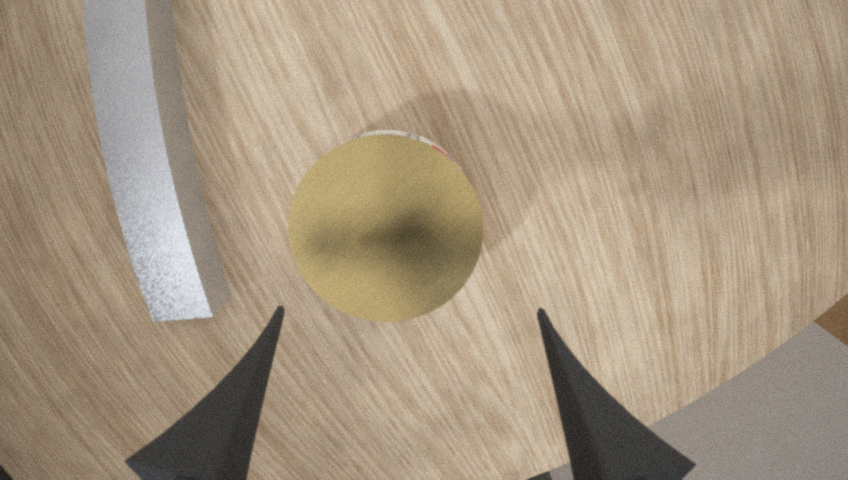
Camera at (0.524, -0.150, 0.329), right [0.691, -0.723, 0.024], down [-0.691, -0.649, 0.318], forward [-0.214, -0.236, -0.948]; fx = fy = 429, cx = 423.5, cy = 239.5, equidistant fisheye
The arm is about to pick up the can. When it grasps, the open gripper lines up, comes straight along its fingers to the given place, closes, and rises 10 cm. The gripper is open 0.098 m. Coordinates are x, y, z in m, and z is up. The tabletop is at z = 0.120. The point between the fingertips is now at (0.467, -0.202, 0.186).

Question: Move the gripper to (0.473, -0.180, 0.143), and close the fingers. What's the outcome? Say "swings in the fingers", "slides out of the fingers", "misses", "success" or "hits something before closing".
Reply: success

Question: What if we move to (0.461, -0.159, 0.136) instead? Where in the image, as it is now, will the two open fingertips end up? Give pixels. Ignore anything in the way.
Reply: (239, 214) and (440, 215)

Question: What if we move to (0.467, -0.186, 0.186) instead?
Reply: (252, 283) and (510, 287)

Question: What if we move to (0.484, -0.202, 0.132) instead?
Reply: (333, 235) and (532, 238)
